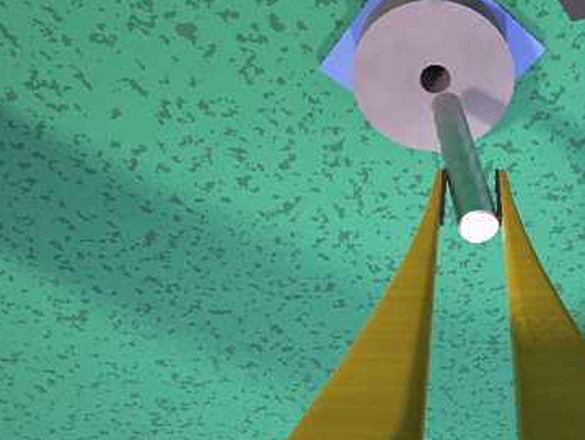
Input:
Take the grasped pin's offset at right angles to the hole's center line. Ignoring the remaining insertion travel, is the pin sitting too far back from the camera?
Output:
Yes.
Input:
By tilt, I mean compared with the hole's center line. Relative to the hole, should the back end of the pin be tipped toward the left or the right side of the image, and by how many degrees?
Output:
Toward the left side, 5.3 degrees
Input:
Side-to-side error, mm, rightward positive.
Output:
3.6 mm
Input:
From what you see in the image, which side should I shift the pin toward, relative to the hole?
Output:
The left
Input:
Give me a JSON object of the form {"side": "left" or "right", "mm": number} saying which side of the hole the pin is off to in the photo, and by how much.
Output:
{"side": "right", "mm": 3.6}
